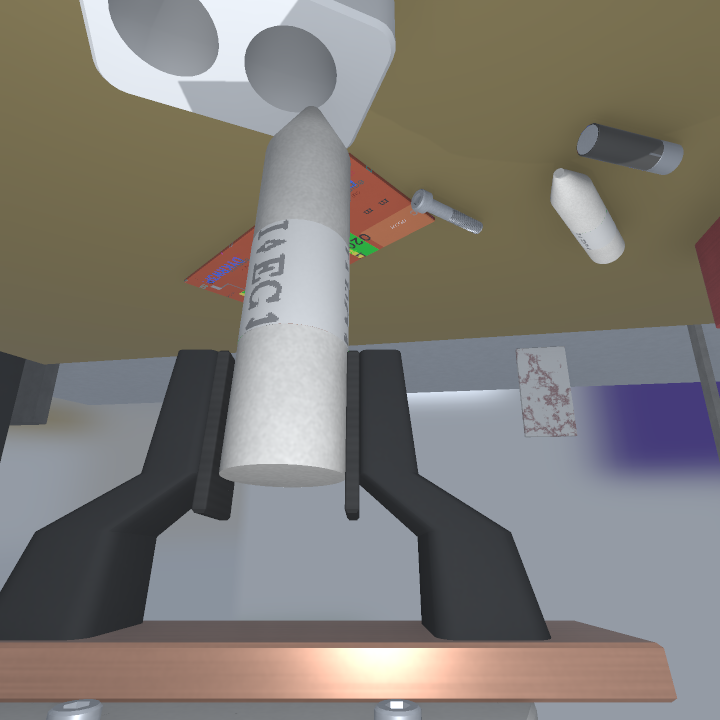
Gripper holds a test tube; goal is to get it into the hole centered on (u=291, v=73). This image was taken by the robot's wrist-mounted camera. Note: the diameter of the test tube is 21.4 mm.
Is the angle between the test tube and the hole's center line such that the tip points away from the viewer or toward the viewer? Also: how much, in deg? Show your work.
Tip at x=312, y=115
50 mm back along its center line: x=300, y=260
If it were straight, that would be at x=304, y=280
The difference has a component of 16.8 px toward the viewer
At about 2.12 px/mm, that's 16.8 / 2.12 = 7.9 mm
Its tail end leans asin(7.9 / 50) = 9° that way, so its tip points away from the viewer
Answer: 9 degrees away
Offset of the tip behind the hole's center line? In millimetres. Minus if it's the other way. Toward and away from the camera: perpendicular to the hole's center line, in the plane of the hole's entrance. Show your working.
Tip at x=312, y=115, hole at x=291, y=73
Gap along the axis ≈ 3.1 mm
Pushed straight in, it lands at x=312, y=106
Its miss has a component of 29.3 px away from the viewer
Scale that way ≈ 3.38 px/mm
Offset = 29.3 / 3.38 = 8.7 mm
Answer: 8.7
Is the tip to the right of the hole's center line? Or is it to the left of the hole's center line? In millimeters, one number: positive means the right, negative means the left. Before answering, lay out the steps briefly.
Tip at x=312, y=115, hole at x=291, y=73
Gap along the axis ≈ 3.1 mm
Pushed straight in, it lands at x=312, y=106
Its miss has a component of 23.4 px to the right
Scale that way ≈ 3.86 px/mm
Offset = 23.4 / 3.86 = 6.1 mm
Answer: 6.1
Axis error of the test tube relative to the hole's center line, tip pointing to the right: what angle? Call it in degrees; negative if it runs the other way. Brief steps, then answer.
Tip at x=312, y=115
50 mm back along its center line: x=300, y=260
If it were straight, that would be at x=304, y=280
The difference has a component of 5.5 px to the left
At about 4.4 px/mm, that's 5.5 / 4.4 = 1.2 mm
Its tail end leans asin(1.2 / 50) = 1° that way, so its tip points to the right
Answer: 1
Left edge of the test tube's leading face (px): x=302, y=113
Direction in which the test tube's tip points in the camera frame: [0.00, -0.90, 0.44]
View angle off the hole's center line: 39 degrees
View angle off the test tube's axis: 34 degrees
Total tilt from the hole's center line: 9 degrees
